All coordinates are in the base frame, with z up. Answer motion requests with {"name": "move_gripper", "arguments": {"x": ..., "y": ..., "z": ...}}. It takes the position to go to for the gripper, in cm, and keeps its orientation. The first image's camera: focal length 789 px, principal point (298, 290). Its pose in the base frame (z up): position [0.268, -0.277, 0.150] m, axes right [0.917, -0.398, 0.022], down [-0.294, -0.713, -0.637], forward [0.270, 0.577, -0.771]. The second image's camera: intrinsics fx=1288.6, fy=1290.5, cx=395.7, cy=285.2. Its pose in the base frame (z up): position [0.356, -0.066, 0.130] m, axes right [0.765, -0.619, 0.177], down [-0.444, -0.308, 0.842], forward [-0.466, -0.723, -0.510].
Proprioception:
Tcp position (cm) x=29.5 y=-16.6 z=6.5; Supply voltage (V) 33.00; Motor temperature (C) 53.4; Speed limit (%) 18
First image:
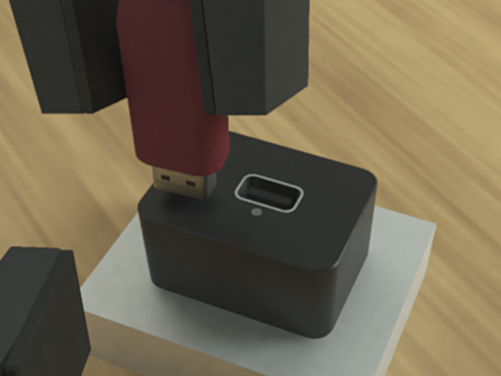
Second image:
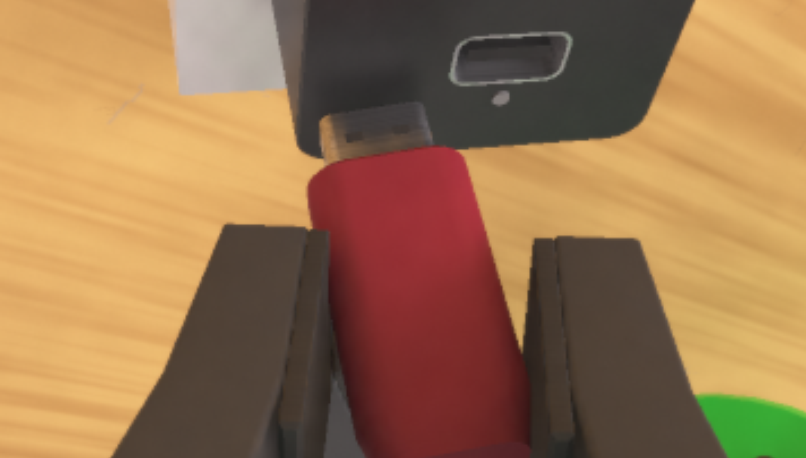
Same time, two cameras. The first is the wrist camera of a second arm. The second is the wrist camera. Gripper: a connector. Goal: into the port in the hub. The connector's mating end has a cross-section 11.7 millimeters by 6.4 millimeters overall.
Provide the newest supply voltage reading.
33.00 V
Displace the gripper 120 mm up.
{"name": "move_gripper", "arguments": {"x": 29.5, "y": -16.6, "z": 18.5}}
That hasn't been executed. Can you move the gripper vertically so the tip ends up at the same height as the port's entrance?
{"name": "move_gripper", "arguments": {"x": 29.5, "y": -16.6, "z": 6.3}}
